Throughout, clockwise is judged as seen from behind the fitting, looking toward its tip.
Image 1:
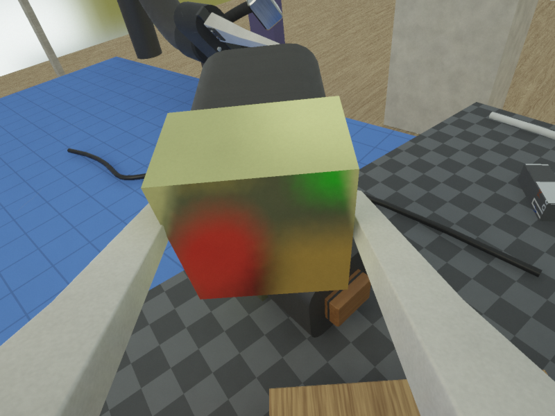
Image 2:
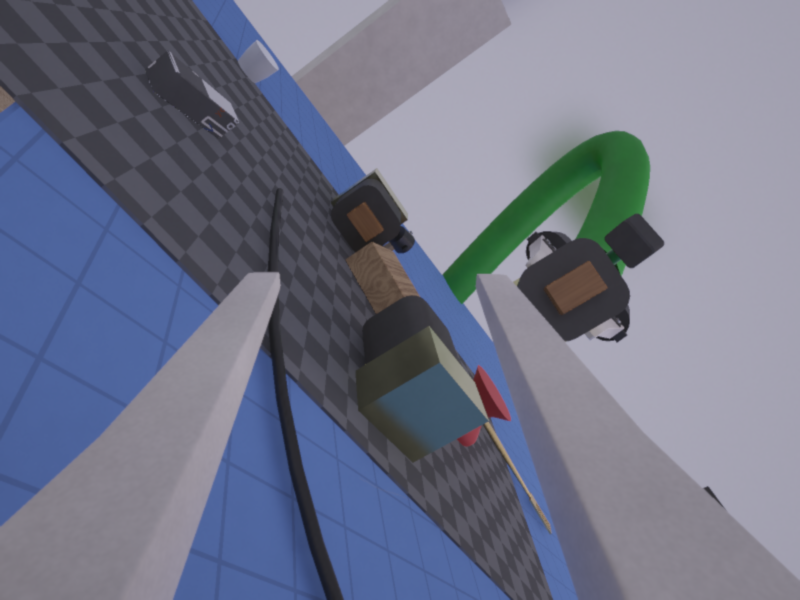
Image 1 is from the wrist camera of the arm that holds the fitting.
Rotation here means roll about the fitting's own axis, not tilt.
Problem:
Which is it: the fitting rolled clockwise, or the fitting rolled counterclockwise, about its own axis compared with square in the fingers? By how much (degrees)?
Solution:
counterclockwise, 8°
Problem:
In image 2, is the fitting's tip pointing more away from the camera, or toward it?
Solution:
toward
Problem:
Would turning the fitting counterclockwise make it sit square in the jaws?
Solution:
no
